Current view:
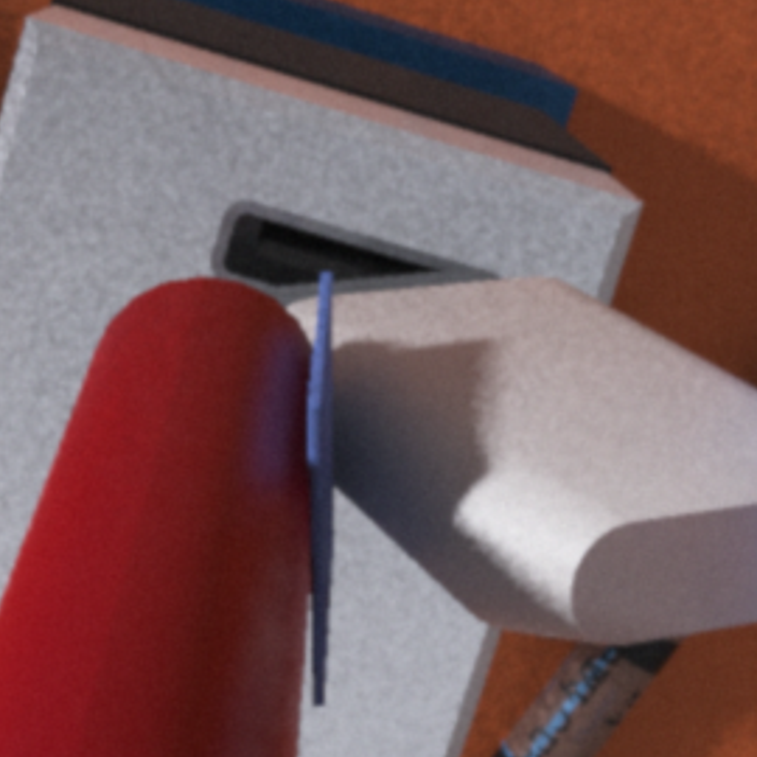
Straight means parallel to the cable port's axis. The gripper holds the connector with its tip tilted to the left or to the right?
The tip is tilted to the left.
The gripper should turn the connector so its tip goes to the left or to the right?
So the tip goes to the right.
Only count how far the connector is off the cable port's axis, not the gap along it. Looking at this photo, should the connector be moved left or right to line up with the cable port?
It should be moved right.
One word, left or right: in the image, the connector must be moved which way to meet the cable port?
right
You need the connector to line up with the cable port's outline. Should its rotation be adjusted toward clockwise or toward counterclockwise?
It should be adjusted toward clockwise.
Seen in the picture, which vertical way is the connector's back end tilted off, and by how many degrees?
Down, 6°
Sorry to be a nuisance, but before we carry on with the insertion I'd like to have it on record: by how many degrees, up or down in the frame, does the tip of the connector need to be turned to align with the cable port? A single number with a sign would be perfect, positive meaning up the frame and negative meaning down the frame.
-6°
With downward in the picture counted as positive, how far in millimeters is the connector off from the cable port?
+0.7 mm
